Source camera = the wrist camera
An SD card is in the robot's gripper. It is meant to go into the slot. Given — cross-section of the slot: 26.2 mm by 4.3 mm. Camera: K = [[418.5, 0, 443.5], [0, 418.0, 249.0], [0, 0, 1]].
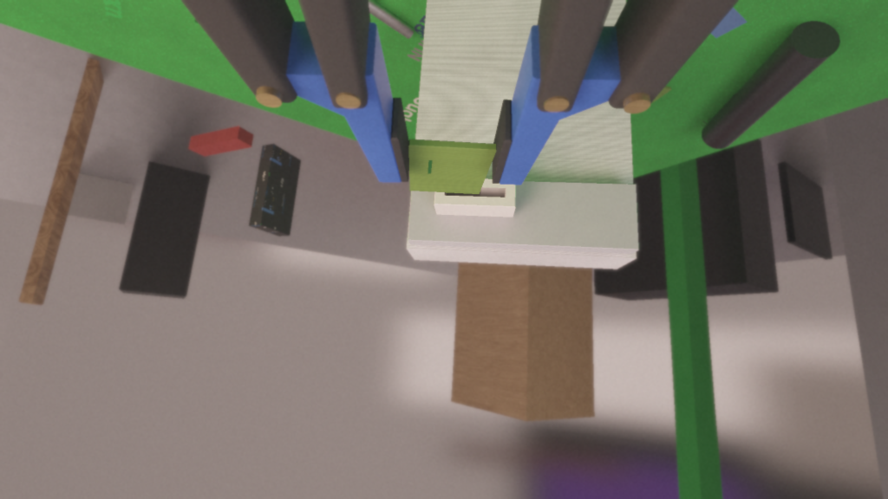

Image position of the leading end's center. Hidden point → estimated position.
x=444, y=189
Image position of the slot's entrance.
x=475, y=191
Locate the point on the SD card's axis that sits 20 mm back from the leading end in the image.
x=449, y=164
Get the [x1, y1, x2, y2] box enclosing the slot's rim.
[444, 186, 506, 197]
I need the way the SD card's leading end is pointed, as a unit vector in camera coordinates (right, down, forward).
[-0.07, 0.25, 0.97]
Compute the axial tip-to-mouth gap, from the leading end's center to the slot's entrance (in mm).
33.0
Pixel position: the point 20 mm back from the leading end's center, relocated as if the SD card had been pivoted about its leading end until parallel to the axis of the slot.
x=439, y=165
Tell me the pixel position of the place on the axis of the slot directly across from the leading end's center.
x=474, y=158
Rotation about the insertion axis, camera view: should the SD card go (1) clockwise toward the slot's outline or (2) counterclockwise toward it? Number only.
1
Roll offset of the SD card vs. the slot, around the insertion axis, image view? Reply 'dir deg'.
ccw 2
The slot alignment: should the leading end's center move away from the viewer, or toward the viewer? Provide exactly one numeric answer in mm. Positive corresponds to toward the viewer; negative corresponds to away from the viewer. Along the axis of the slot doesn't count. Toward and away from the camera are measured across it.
-10.7
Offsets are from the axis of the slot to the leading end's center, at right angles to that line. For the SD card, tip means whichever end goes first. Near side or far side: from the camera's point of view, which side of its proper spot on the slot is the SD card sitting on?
Near side
